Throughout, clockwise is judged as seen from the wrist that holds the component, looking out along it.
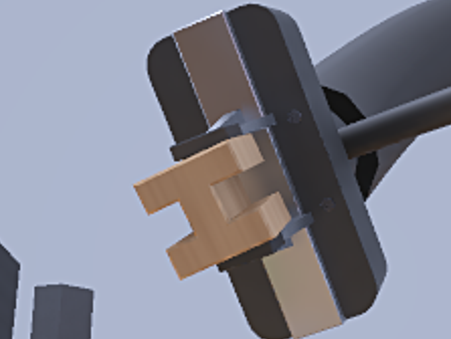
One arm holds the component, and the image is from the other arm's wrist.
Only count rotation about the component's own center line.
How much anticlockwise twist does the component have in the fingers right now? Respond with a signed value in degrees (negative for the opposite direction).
-4
